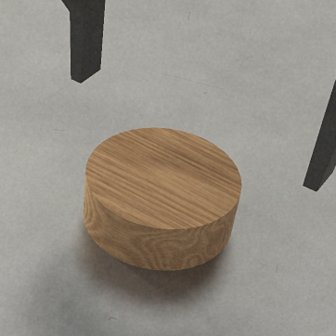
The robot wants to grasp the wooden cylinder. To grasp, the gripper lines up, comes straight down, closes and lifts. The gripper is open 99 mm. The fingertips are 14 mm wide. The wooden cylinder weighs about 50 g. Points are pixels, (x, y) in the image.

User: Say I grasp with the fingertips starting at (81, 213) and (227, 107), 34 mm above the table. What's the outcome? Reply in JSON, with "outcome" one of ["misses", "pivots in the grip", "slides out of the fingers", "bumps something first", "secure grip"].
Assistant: {"outcome": "misses"}
